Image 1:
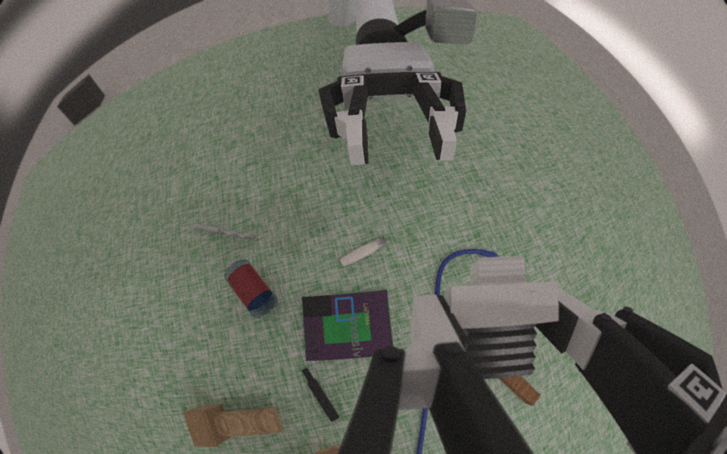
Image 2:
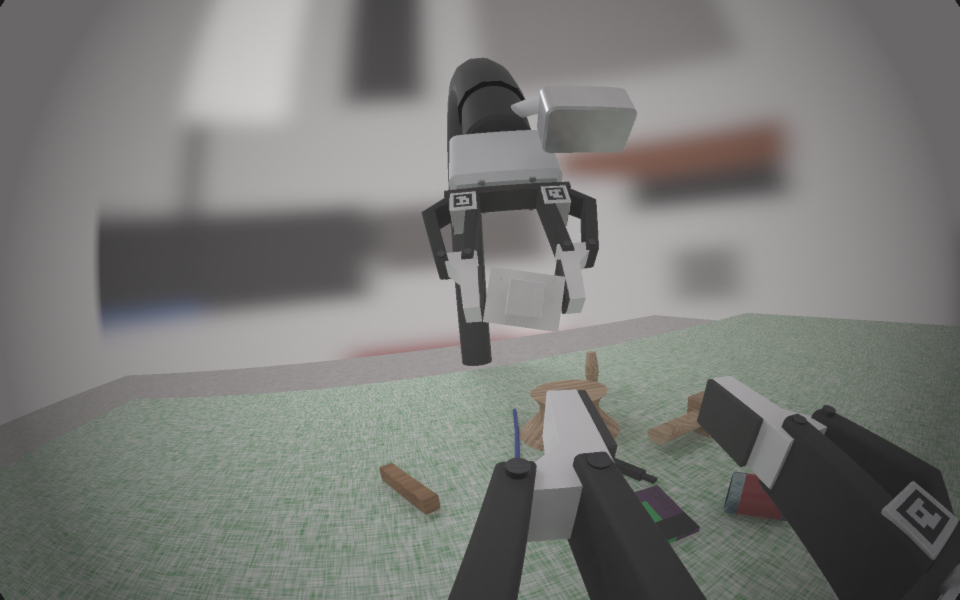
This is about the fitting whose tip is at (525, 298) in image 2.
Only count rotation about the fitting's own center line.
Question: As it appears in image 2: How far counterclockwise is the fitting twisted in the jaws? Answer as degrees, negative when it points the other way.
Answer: -13
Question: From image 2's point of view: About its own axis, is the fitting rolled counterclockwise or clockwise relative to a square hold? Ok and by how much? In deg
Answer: Clockwise, 13°
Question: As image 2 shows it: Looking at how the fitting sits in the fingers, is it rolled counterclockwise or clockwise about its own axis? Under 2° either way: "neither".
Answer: Clockwise
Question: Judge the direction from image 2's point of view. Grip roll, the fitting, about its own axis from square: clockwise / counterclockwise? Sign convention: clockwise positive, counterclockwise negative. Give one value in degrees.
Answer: +13
